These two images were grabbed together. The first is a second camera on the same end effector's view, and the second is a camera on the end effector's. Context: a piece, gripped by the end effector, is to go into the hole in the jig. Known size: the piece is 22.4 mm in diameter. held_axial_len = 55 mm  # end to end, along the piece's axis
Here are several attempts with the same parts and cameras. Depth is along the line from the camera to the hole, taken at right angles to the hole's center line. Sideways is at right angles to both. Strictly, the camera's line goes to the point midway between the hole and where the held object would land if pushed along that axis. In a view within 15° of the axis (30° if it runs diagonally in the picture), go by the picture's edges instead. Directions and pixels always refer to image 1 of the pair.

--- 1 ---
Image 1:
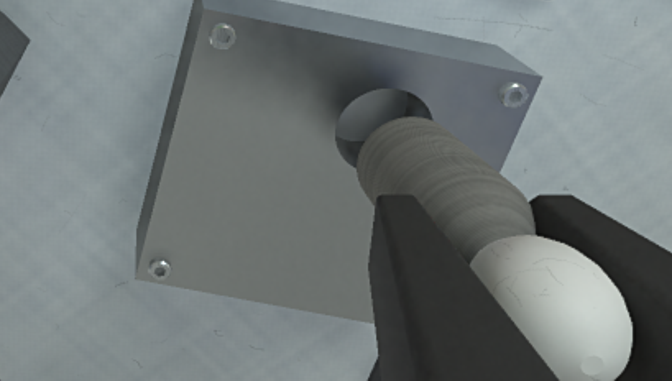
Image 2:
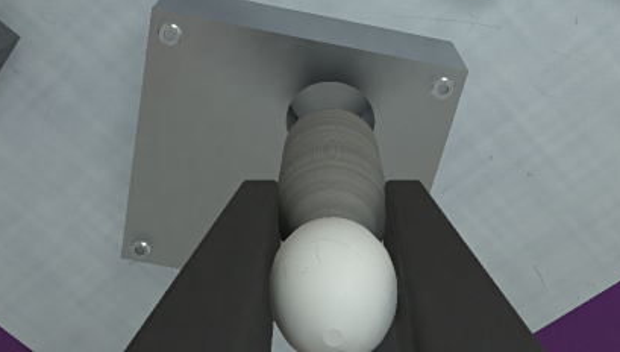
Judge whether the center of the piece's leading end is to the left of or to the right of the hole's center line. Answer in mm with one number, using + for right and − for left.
0.1

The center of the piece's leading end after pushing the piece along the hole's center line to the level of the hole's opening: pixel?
x=384, y=131

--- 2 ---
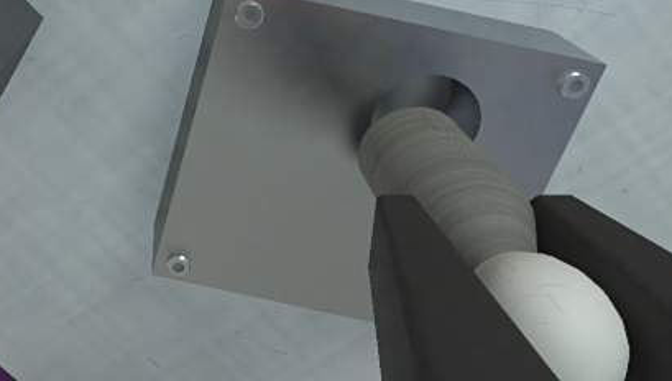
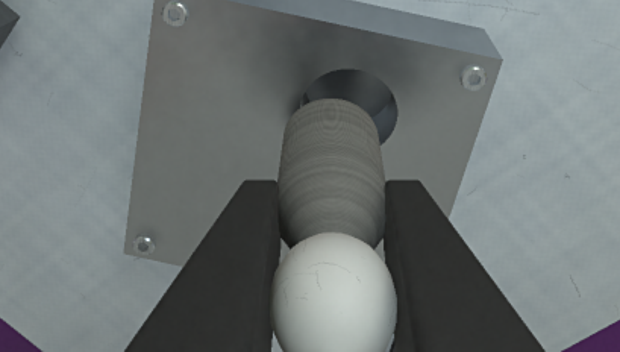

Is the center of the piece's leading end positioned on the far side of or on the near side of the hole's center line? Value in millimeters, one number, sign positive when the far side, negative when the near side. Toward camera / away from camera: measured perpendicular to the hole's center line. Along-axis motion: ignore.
1.7

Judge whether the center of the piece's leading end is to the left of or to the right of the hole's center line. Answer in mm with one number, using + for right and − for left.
-6.4

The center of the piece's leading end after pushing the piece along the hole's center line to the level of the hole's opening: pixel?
x=403, y=142
